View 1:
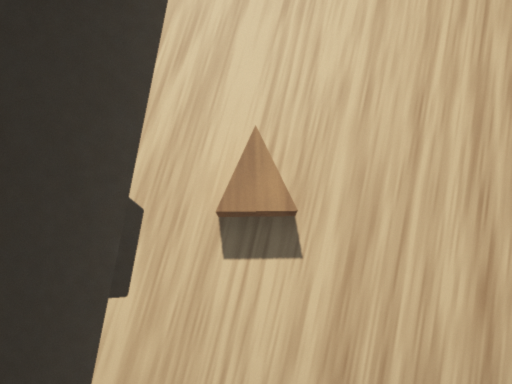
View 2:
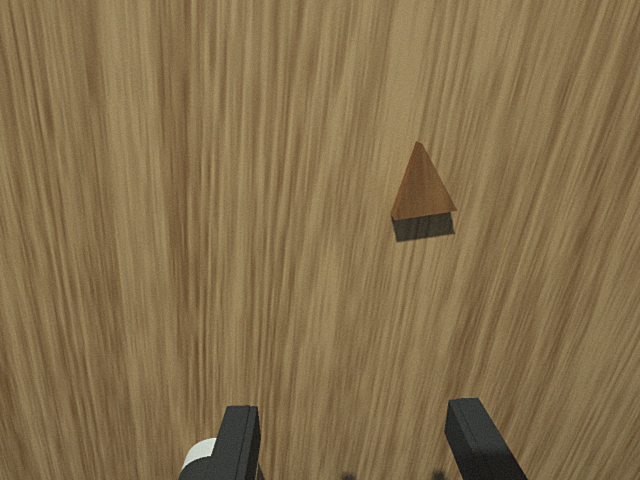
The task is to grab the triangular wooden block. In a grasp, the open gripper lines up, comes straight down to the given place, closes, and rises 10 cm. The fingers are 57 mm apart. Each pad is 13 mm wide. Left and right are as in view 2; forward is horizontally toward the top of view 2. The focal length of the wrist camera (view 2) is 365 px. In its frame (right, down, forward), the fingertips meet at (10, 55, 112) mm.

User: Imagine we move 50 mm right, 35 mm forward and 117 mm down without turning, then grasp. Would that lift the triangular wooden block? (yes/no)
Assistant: yes

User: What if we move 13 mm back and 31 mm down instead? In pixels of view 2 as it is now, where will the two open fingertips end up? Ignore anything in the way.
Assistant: (272, 382) and (416, 377)

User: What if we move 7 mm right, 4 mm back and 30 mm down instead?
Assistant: (289, 364) and (435, 359)
